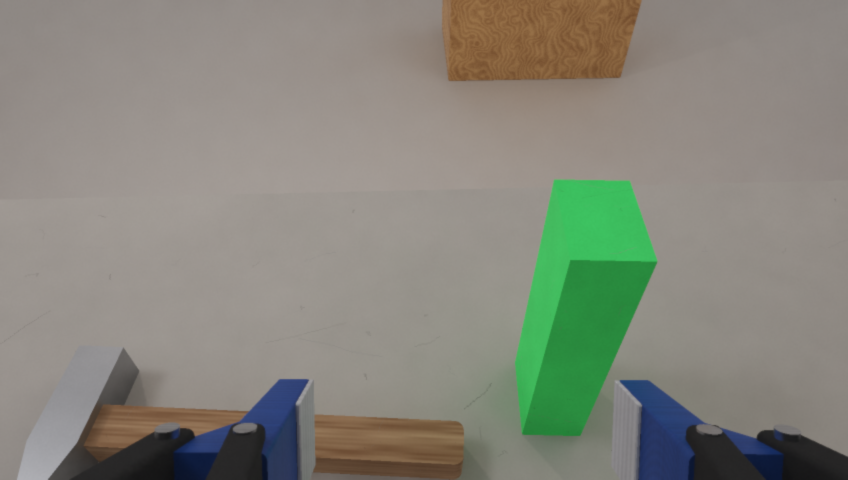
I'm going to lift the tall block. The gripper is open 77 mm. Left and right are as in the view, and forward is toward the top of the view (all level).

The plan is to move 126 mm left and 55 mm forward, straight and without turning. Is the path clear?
Yes.
